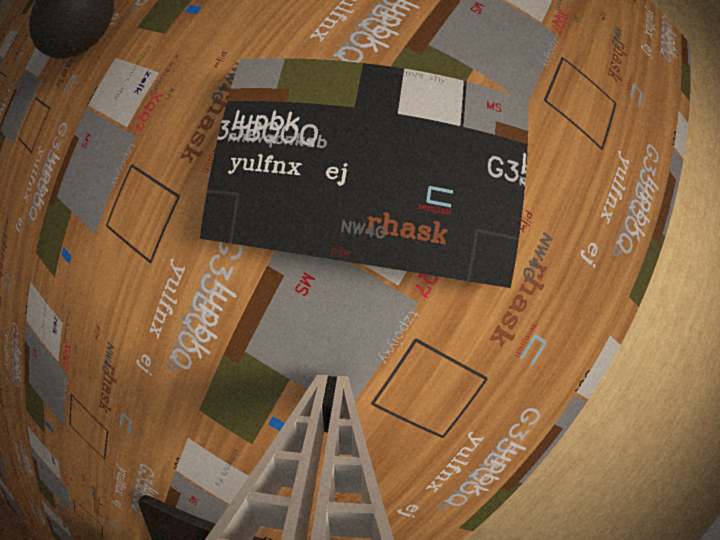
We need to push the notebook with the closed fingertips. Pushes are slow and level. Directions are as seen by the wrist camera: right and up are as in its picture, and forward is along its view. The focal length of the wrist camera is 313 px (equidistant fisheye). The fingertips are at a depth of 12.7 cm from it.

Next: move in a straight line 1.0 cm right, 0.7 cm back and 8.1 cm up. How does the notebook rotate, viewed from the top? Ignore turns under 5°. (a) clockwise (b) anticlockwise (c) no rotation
c
